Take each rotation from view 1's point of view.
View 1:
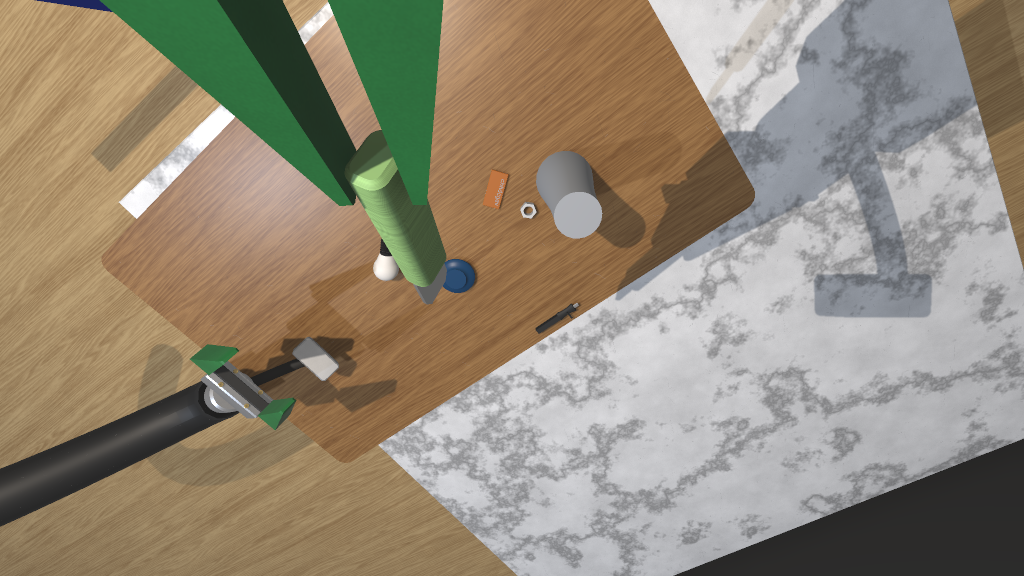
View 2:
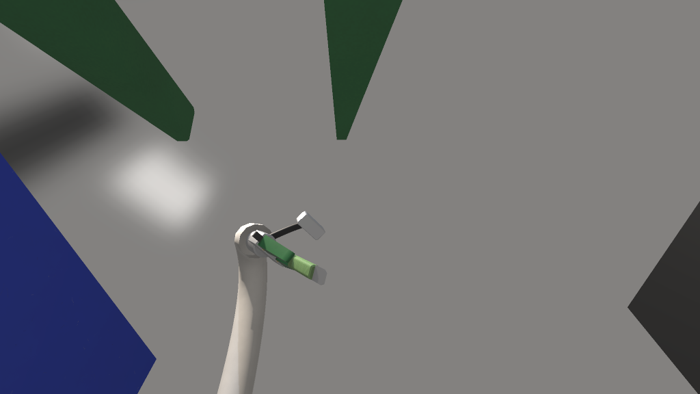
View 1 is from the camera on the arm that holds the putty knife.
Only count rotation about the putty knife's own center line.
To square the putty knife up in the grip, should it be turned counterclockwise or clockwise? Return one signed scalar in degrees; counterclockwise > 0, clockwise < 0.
27
